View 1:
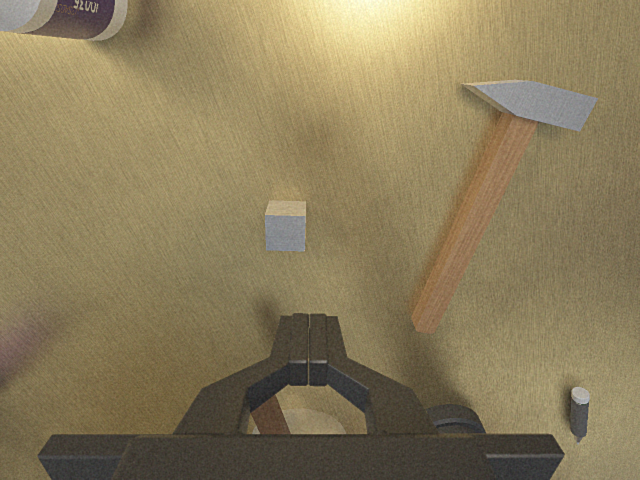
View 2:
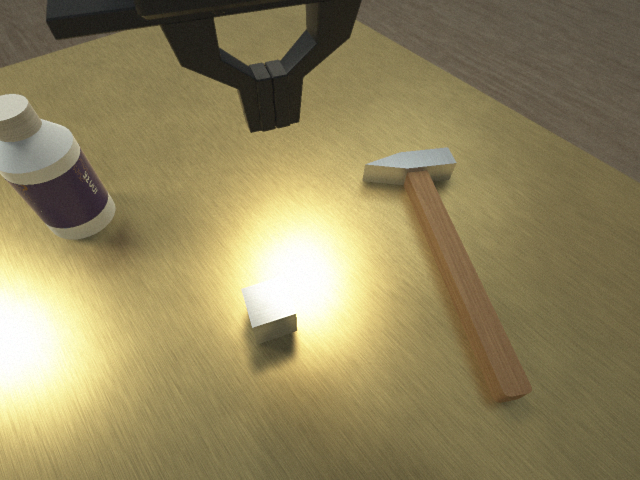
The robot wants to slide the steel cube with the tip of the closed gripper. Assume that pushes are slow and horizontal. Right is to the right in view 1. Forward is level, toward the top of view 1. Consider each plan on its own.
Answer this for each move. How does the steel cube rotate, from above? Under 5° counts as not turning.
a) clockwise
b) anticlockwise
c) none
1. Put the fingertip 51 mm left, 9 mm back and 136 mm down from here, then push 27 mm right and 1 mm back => a
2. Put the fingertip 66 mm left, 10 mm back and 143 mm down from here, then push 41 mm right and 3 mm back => a
